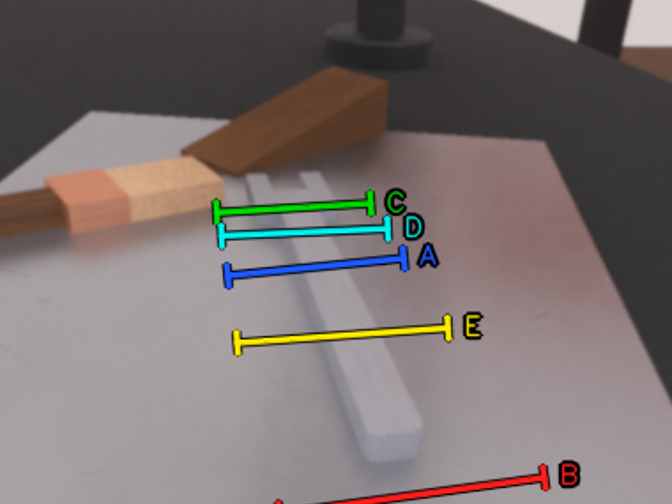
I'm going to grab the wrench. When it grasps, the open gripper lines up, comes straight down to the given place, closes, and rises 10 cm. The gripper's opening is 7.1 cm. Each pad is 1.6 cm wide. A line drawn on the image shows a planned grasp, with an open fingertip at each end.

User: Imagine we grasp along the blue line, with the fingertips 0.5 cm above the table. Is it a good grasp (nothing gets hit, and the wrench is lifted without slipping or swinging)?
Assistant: Yes
